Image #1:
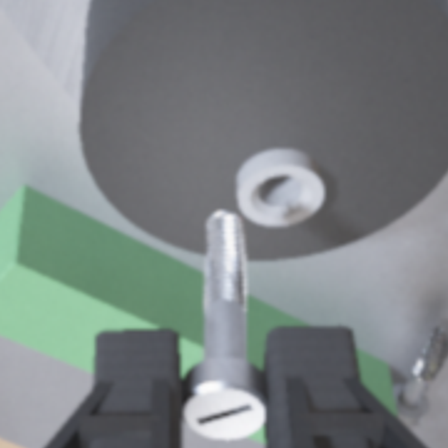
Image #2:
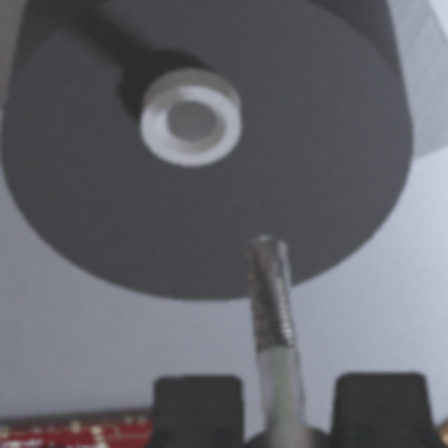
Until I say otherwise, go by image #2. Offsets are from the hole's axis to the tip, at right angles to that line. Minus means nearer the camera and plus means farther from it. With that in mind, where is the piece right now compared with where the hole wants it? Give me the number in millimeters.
+8 mm
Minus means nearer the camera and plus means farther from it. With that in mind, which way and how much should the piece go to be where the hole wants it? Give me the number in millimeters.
-8 mm
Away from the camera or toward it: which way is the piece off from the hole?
away
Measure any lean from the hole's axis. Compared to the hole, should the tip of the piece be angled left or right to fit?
Right.
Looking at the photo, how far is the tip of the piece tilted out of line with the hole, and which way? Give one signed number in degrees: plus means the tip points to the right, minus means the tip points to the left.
-3°
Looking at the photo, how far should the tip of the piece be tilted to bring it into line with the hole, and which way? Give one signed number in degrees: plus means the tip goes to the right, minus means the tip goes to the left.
3°
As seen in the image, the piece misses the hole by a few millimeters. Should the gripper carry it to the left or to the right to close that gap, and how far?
To the left, 9 mm
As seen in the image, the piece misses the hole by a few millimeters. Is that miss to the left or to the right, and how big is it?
To the right, 9 mm
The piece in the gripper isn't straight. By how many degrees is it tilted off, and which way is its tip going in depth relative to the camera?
6°, tip toward the camera
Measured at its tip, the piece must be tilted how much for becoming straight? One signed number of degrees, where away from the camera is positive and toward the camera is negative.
+6°
